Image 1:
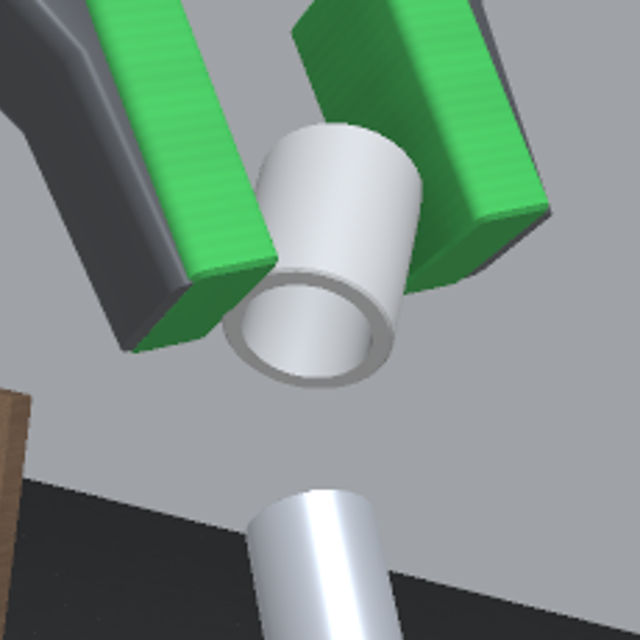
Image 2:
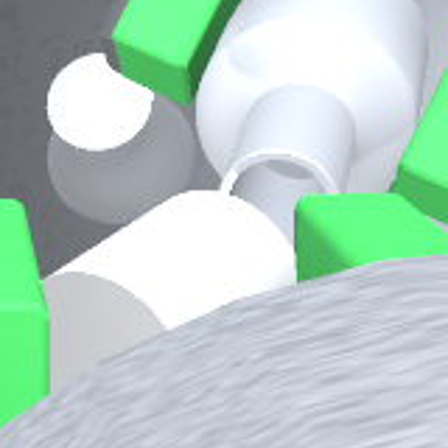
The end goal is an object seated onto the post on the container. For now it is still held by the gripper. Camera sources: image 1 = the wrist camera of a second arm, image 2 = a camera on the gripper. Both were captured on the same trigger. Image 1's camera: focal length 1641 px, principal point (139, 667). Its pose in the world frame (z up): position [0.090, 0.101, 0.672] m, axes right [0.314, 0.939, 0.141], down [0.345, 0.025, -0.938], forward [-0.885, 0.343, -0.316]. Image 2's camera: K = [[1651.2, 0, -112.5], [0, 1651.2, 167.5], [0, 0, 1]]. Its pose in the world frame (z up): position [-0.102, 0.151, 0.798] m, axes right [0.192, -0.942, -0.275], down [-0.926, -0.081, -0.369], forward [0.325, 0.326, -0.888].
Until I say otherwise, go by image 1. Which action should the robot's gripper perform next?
Swing the object's back end 19° left and 9° towards the camera, pivoting on its leading end. Move the object 3 mm left and 1 mm away from the camera. Then guide it straight on.
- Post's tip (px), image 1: (309, 522)
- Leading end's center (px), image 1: (306, 332)
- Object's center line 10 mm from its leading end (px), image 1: (323, 258)
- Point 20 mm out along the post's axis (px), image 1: (274, 345)
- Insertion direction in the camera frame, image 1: [0.13, 0.90, -0.42]
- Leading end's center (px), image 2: (221, 277)
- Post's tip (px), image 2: (278, 204)
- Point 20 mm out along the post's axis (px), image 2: (249, 299)
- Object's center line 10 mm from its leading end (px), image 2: (162, 321)
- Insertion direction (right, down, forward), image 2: [0.33, -0.41, 0.85]
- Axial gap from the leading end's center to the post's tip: 20 mm
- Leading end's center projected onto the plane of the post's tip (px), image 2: (253, 183)
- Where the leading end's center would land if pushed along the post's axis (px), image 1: (343, 512)
